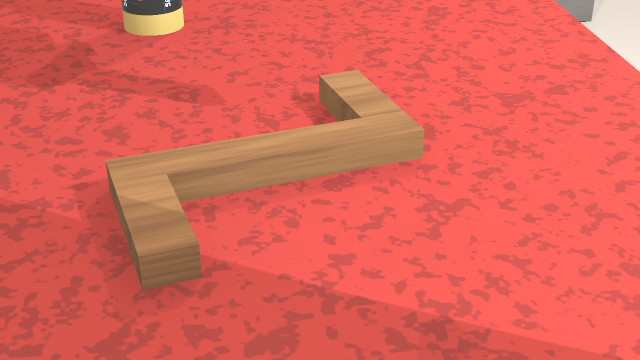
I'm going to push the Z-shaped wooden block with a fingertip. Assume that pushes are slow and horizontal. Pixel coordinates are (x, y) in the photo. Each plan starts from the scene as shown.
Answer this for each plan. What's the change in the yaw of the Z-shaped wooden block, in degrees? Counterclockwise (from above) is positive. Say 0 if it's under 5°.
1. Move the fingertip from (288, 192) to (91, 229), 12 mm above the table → -9
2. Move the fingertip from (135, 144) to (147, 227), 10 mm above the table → 30
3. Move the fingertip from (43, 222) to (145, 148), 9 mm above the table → -13
